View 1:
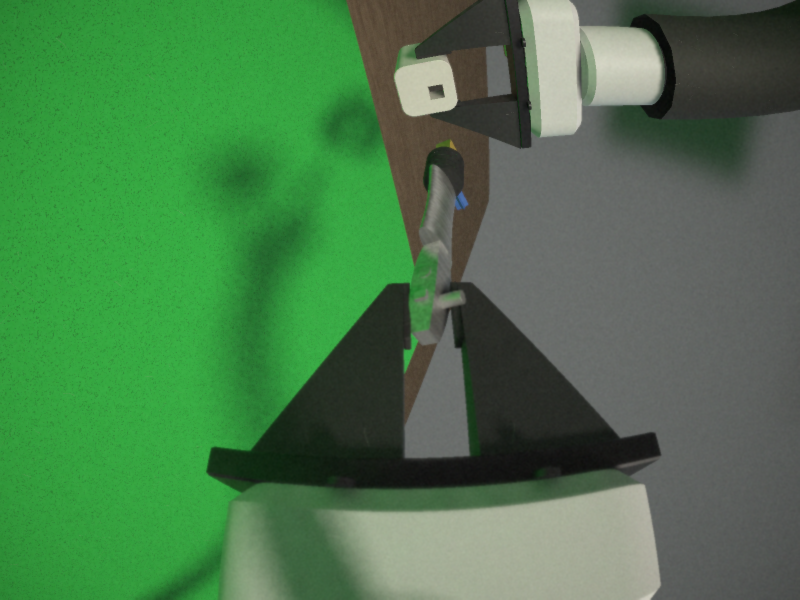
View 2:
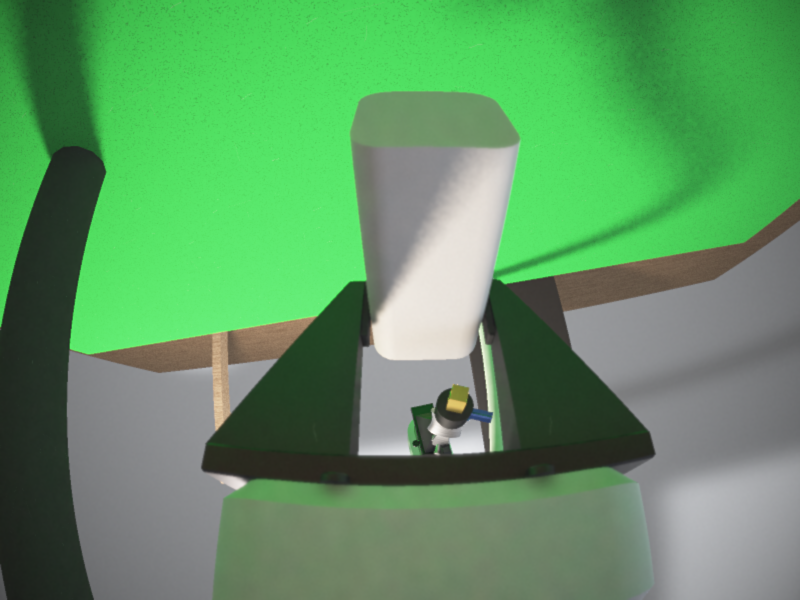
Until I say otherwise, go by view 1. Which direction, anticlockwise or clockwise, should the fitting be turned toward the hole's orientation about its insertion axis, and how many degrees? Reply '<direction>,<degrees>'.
clockwise,16
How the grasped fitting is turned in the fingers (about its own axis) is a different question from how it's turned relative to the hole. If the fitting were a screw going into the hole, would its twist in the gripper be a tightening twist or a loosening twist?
It would be a loosening twist of 28 degrees.
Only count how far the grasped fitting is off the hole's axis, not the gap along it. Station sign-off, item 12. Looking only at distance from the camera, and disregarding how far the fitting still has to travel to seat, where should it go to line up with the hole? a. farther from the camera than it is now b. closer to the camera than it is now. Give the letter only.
b
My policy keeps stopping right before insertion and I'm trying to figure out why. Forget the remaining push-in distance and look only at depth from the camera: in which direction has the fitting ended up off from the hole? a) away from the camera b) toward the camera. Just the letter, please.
a
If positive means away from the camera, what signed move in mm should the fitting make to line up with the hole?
-11.9 mm
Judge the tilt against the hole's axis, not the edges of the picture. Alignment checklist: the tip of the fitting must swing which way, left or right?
left
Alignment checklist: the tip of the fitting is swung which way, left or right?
right
